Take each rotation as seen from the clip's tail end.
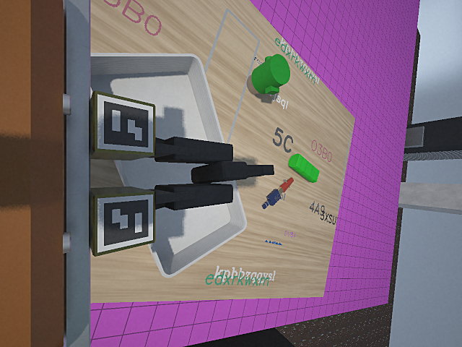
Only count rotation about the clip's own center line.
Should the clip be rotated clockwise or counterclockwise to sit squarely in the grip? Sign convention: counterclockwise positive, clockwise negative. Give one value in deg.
-6

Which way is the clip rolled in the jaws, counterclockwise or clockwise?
Counterclockwise
